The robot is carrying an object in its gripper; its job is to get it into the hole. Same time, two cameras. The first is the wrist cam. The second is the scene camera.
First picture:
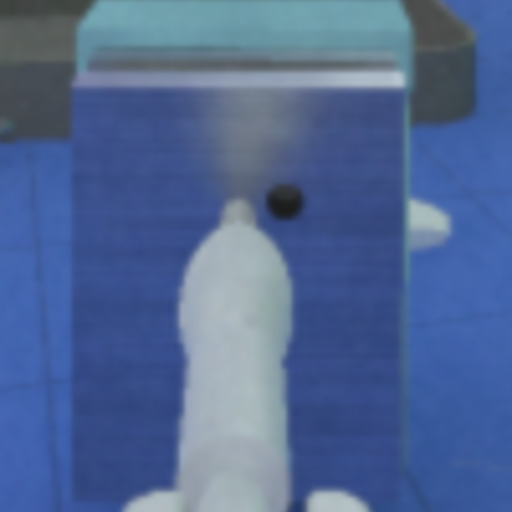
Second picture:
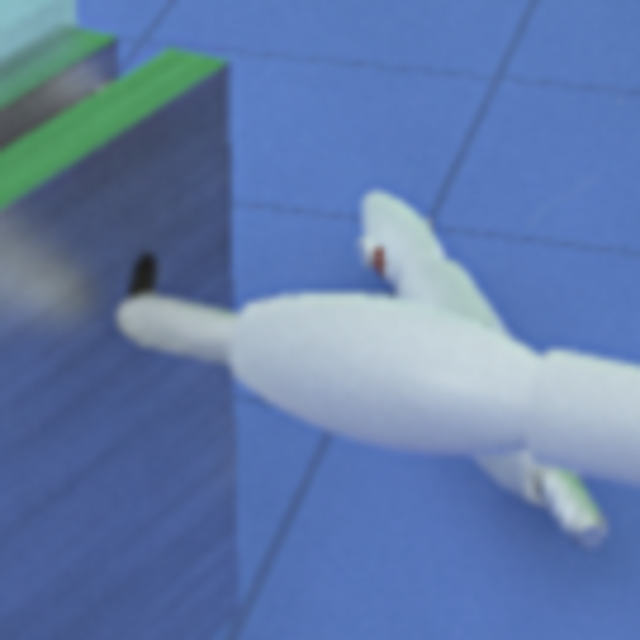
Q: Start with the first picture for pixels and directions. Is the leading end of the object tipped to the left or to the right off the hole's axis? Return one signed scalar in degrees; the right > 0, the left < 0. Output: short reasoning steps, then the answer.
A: Leading end at (238, 211)
50 mm back along its center line: (233, 462)
If it were straight, that would be at (206, 487)
The difference has a component of 25.6 px to the right
At about 12.53 px/mm, that's 25.6 / 12.53 = 2.0 mm
Its back end leans asin(2.0 / 50) = 2° that way, so its leading end points to the left
So: -2

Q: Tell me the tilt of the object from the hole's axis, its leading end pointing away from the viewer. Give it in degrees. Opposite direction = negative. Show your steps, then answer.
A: Leading end at (238, 211)
50 mm back along its center line: (233, 462)
If it were straight, that would be at (206, 487)
The difference has a component of 25.7 px toward the viewer
At about 12.08 px/mm, that's 25.7 / 12.08 = 2.1 mm
Its back end leans asin(2.1 / 50) = 2° that way, so its leading end points away from the viewer
So: 2

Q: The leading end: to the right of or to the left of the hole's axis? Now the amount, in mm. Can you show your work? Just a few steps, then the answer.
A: Leading end at (238, 211), hole at (285, 202)
Gap along the axis ≈ 1.7 mm
Pushed straight in, it lands at (238, 205)
Its miss has a component of 46.1 px to the left
Scale that way ≈ 7.81 px/mm
Offset = 46.1 / 7.81 = 5.9 mm
So: left, 5.9 mm
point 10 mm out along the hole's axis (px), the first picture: (284, 238)
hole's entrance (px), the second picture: (143, 280)
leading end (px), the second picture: (125, 315)
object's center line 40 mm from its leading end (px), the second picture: (586, 415)
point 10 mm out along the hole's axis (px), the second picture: (247, 308)
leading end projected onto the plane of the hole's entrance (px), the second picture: (107, 310)
